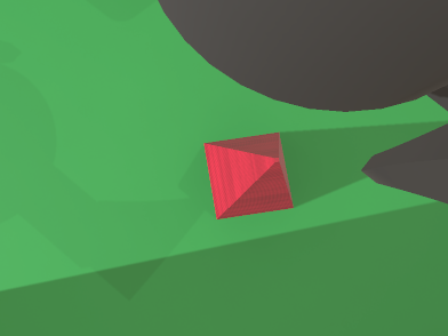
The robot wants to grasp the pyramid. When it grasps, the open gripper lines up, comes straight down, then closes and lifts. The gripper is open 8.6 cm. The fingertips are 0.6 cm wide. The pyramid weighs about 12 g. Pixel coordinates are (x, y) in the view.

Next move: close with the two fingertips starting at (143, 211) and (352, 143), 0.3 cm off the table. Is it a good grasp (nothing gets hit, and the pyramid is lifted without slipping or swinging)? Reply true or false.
true
